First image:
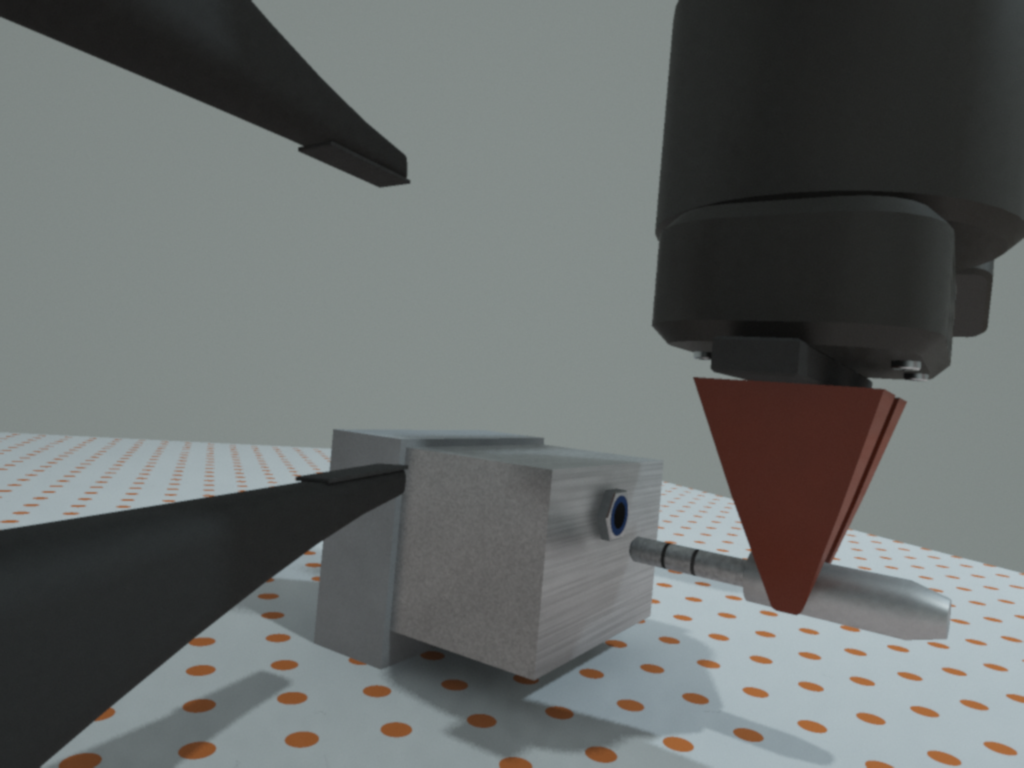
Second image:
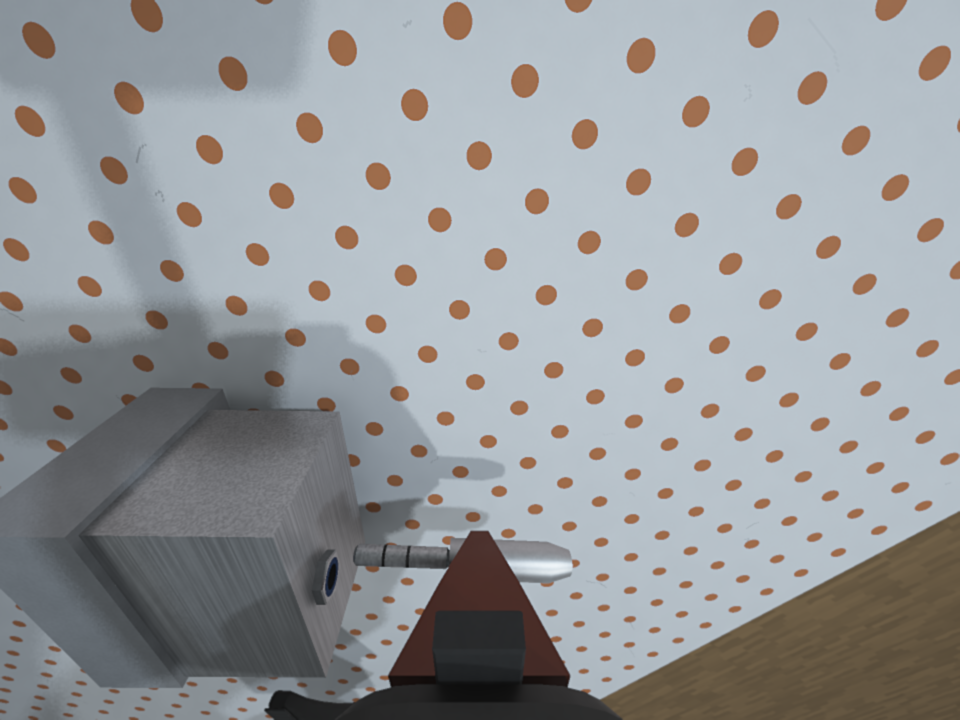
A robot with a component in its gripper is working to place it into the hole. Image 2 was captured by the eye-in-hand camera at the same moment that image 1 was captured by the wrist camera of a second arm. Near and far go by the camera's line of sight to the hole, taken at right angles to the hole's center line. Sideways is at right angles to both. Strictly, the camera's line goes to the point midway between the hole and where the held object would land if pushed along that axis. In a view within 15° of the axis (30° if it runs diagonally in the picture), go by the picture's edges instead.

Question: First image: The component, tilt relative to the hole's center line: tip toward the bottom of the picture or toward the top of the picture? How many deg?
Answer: up, 1°
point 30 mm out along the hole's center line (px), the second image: (432, 577)
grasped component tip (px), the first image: (633, 548)
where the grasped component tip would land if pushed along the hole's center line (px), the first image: (616, 544)
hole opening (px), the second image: (331, 576)
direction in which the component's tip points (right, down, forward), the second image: [-1.00, -0.06, -0.04]
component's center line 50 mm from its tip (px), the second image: (511, 560)
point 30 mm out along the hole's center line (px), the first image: (736, 537)
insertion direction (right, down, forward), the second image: [-1.00, -0.01, -0.01]
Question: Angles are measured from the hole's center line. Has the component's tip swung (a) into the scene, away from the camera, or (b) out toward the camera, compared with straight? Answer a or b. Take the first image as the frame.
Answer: a
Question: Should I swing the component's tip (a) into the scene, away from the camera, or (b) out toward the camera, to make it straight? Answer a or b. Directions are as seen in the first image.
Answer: b
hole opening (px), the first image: (619, 515)
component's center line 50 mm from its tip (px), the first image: (846, 596)
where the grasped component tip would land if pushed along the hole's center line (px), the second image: (340, 554)
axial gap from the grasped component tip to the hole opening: 4.7 mm
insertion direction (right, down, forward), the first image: [-0.83, -0.07, 0.55]
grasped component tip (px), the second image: (355, 554)
